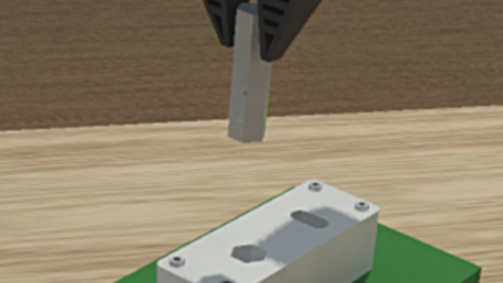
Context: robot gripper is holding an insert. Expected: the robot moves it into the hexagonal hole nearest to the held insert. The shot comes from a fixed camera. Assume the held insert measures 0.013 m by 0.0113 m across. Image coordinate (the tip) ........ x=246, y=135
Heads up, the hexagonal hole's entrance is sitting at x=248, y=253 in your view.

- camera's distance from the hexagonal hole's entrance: 43.7 cm
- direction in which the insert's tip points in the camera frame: [-0.09, 0.84, 0.53]
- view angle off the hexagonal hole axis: 59°
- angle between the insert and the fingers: 0°
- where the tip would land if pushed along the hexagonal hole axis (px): x=239, y=253
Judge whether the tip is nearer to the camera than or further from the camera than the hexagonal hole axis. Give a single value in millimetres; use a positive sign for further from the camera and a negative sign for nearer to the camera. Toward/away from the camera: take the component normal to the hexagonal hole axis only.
0
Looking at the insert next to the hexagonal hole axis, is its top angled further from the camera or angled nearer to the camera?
further
